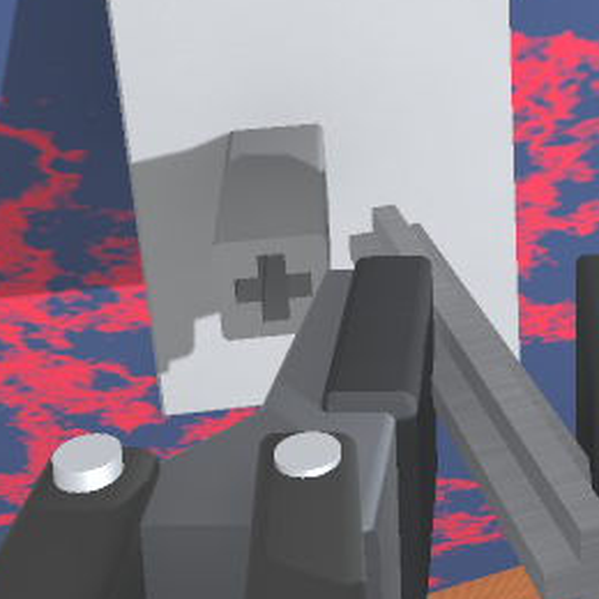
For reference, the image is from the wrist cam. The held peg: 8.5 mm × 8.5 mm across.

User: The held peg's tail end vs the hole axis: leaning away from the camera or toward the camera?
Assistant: toward

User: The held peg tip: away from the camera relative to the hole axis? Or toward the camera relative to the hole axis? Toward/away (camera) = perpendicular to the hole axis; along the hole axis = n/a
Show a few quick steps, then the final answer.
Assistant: Tip at (384, 239), hole at (273, 287)
Gap along the axis ≈ 2.8 mm
Pushed straight in, it lands at (383, 228)
Its miss has a component of 53.4 px toward the camera
Scale that way ≈ 7.4 px/mm
Offset = 53.4 / 7.4 = 7.2 mm
Final answer: toward

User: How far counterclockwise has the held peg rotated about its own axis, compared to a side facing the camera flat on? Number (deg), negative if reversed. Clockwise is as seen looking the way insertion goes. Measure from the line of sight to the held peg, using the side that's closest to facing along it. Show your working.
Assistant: Across its tip, its midline runs from (349, 246) to (419, 233)
Square to the camera, that would run from (353, 260) to (415, 219)
So it's rolled about 26° clockwise
Final answer: -26

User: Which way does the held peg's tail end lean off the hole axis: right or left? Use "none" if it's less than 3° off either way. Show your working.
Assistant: Tip at (384, 239)
50 mm back along its center line: (546, 494)
If it were straight, that would be at (420, 555)
The difference has a component of 128.4 px right
At about 12.35 px/mm, that's 128.4 / 12.35 = 10.4 mm
Its tail end leans asin(10.4 / 50) = 12° that way, so its tip points left
Final answer: right
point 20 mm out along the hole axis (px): (268, 391)
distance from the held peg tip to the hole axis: 15.0 mm
